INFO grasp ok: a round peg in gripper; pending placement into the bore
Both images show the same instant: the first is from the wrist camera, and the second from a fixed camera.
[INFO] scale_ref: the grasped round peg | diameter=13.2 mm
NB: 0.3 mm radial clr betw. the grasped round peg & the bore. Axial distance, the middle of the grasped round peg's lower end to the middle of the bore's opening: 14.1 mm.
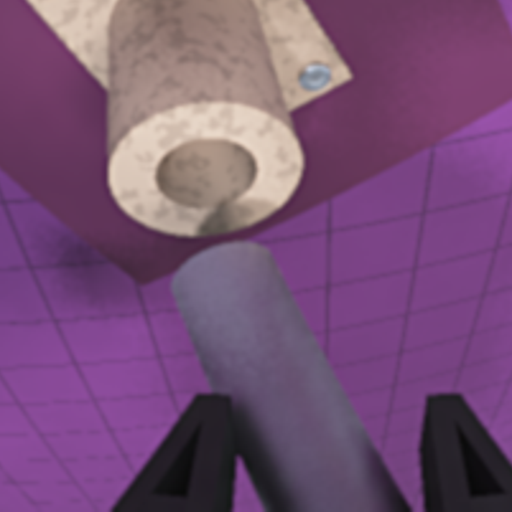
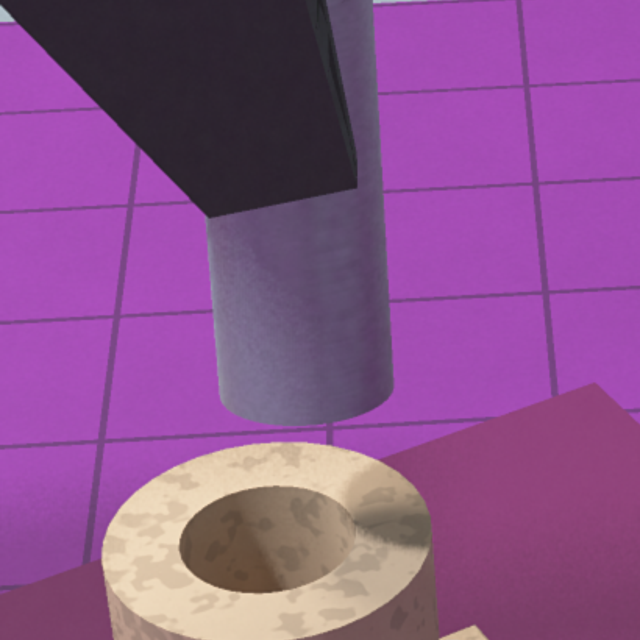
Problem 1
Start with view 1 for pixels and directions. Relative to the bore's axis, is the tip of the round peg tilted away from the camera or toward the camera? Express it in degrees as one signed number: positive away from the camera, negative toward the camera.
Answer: -1
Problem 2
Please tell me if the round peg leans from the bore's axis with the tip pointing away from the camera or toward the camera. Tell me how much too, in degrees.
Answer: Toward, 1°
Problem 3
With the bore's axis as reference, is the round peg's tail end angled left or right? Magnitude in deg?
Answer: Right, 10°
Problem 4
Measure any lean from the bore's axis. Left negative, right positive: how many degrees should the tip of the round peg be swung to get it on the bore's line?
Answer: 10°
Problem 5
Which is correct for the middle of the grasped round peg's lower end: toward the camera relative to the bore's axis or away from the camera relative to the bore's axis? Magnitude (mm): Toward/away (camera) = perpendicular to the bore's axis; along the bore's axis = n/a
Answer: Away, 4.3 mm
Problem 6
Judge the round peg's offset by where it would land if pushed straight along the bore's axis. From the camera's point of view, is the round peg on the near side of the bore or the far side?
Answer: The far side.
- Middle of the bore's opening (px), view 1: [206, 174]
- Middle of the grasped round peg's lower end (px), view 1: [223, 276]
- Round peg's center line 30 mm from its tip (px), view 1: [323, 484]
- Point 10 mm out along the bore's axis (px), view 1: [216, 231]
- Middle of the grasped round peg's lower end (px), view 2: [307, 389]
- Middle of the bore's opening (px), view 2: [267, 538]
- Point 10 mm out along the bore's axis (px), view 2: [256, 435]
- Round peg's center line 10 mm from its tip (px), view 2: [298, 267]
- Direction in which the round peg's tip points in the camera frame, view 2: [0.02, 0.91, 0.41]
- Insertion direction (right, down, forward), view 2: [0.02, 0.82, 0.57]
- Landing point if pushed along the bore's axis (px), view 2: [321, 535]
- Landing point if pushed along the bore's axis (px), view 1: [208, 195]
